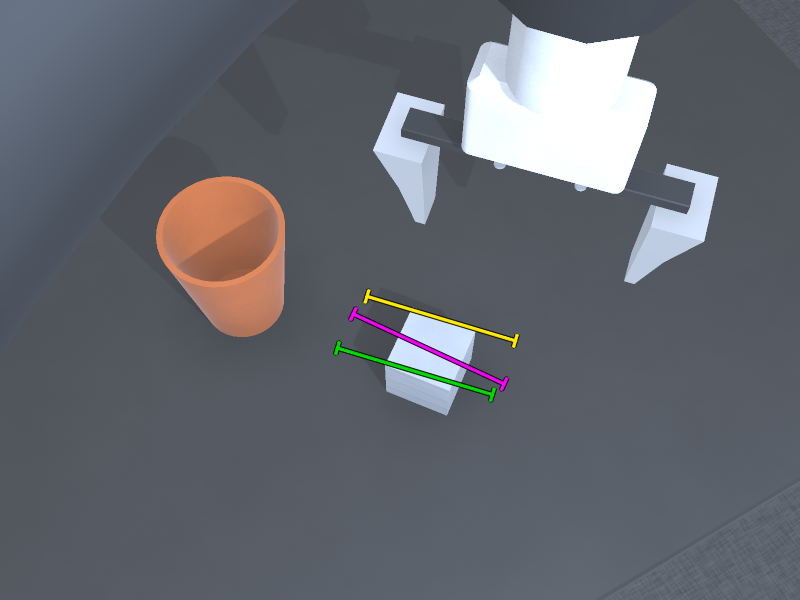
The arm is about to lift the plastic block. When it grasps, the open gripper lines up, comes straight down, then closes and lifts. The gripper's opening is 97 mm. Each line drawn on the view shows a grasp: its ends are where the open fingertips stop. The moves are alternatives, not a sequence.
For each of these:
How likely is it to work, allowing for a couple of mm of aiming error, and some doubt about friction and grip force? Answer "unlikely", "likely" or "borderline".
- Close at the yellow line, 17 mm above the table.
unlikely
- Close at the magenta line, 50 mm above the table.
unlikely
